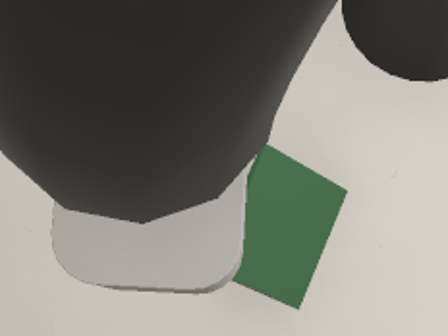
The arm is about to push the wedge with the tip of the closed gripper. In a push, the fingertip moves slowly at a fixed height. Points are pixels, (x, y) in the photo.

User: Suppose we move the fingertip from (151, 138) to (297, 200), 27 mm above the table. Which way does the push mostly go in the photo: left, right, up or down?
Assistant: right

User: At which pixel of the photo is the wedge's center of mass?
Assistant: (268, 223)

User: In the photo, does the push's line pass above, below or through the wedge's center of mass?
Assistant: Above it

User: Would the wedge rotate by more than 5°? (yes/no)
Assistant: yes
